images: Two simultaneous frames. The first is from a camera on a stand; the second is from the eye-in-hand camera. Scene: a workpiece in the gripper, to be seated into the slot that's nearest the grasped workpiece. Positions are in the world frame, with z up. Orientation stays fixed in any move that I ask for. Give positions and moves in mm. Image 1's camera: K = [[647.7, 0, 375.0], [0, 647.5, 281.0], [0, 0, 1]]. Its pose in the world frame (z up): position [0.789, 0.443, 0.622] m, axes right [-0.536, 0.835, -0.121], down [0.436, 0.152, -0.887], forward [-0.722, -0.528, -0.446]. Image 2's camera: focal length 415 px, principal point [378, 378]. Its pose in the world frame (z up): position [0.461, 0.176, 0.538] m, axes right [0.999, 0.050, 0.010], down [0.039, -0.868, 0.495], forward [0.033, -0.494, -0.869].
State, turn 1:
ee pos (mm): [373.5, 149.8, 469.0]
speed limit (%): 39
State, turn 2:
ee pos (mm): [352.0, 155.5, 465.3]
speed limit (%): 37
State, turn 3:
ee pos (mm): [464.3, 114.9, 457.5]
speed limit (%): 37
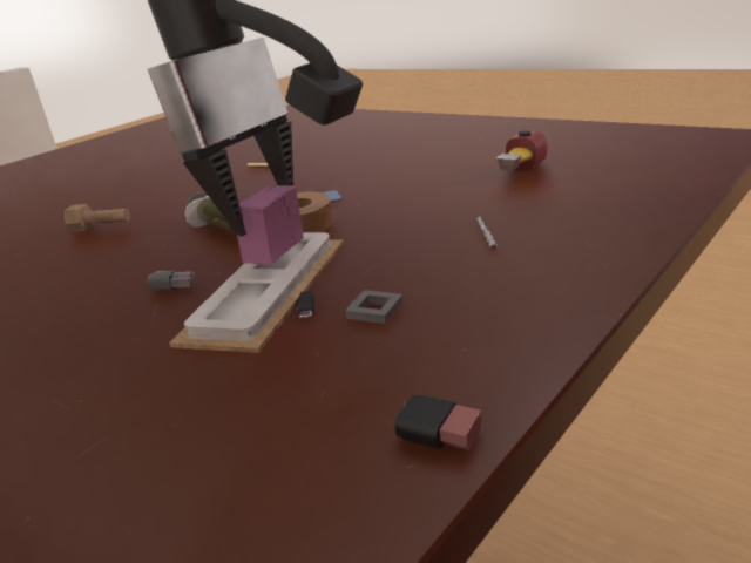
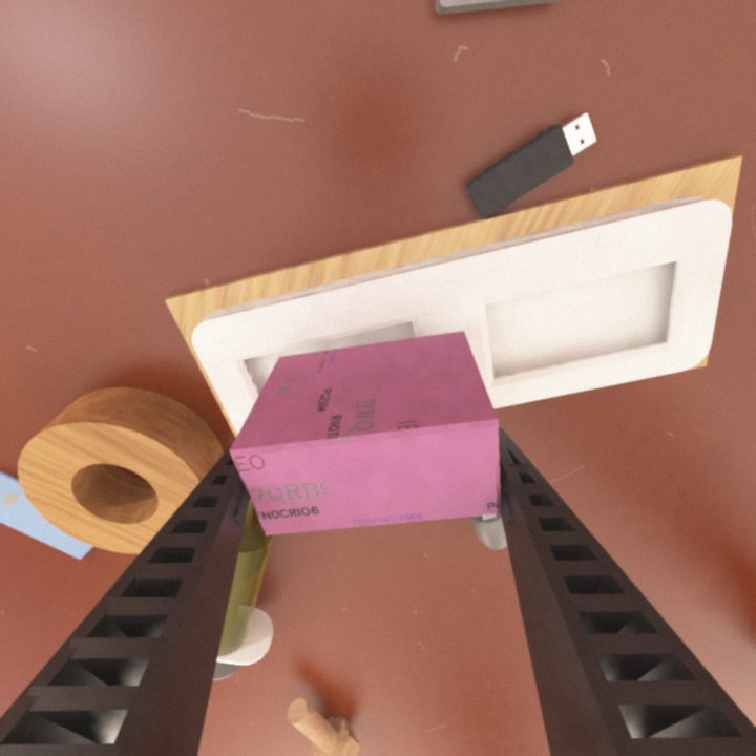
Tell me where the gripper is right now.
[464.3, 114.9, 457.5]
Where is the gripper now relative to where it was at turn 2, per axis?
[112.3, -40.6, -7.8]
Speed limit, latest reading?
37%
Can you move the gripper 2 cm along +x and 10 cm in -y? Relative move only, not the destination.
[20.0, -100.0, 0.0]
